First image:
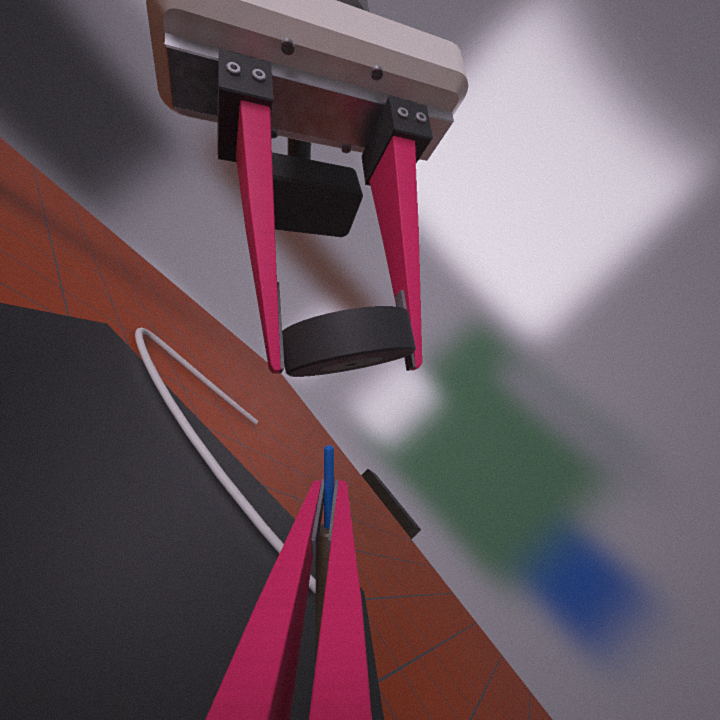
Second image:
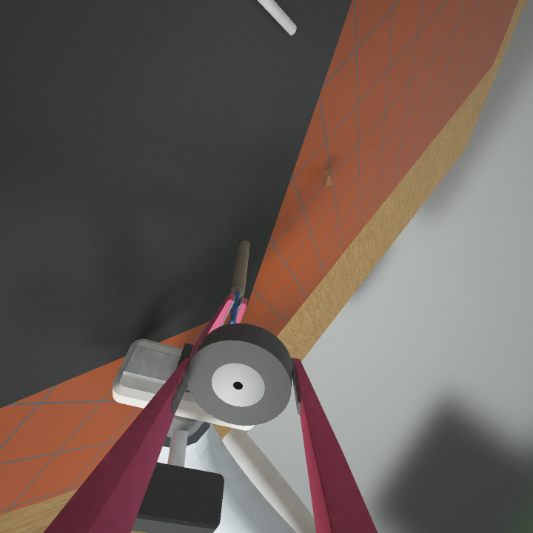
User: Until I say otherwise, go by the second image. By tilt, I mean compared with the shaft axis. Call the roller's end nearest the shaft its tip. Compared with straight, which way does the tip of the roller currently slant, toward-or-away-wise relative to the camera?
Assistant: Away from the camera
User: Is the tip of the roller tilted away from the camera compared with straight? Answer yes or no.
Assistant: yes
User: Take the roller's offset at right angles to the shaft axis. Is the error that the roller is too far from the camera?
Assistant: No
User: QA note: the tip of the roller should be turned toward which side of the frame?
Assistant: Left
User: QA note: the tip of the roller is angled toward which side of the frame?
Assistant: Right
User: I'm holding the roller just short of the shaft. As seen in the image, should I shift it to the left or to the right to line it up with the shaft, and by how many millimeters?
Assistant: To the left, 8 mm
